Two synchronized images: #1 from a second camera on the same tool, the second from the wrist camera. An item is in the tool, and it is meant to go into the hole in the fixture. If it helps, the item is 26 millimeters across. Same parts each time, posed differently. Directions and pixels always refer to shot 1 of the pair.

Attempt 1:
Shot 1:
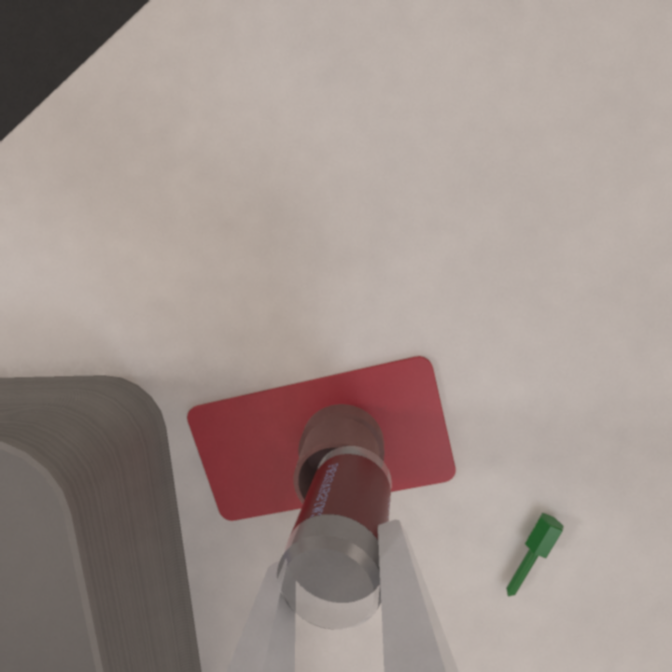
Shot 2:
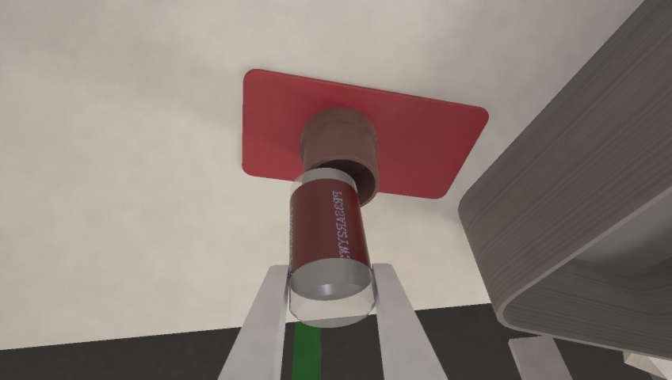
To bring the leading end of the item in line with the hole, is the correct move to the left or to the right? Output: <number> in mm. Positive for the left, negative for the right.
6.0
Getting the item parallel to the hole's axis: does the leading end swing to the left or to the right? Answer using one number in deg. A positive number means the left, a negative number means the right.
5
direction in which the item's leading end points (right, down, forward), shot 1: [0.17, -0.21, 0.96]

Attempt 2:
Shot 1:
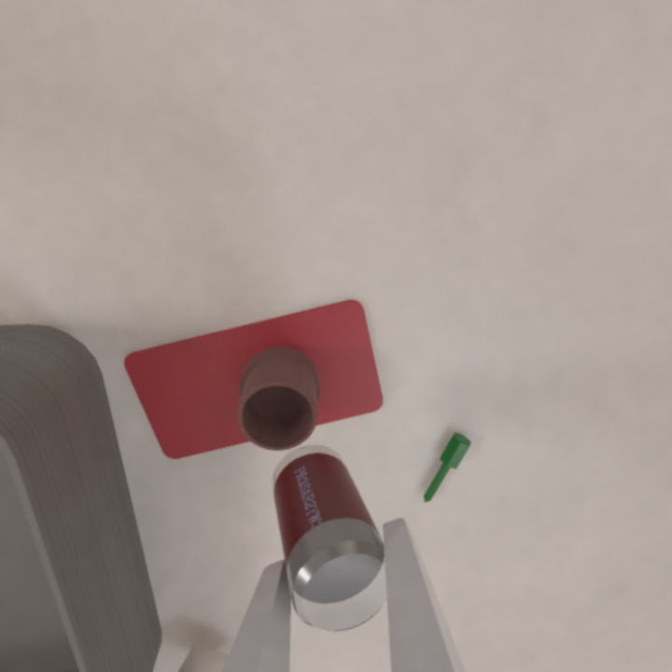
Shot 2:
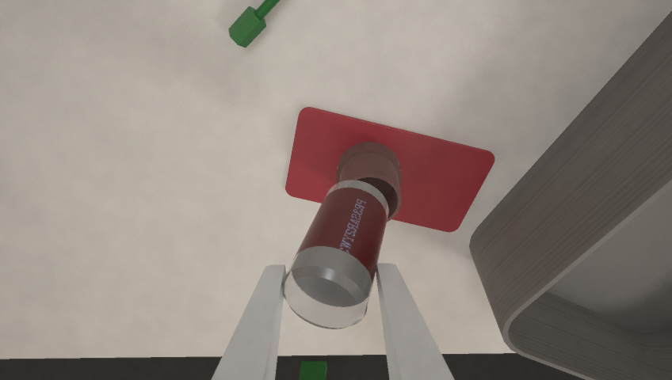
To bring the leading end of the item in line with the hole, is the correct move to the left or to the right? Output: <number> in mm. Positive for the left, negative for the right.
12.1
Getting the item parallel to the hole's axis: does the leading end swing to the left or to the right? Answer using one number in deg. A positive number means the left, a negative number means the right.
-9
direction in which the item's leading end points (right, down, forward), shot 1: [-0.24, -0.25, 0.94]

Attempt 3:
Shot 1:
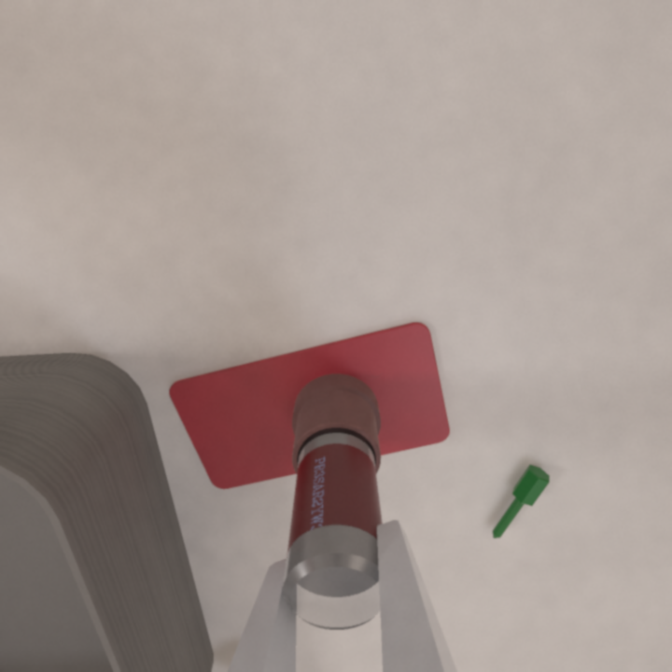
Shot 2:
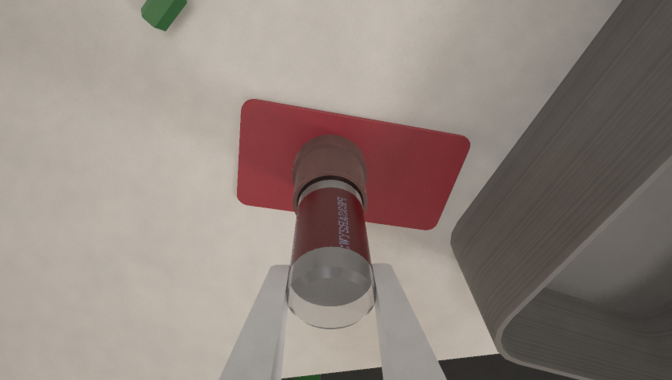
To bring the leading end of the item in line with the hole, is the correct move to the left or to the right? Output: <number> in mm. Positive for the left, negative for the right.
0.0
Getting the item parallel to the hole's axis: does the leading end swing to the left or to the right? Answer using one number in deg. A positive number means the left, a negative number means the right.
0
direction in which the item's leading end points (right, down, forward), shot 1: [0.00, -0.39, 0.92]
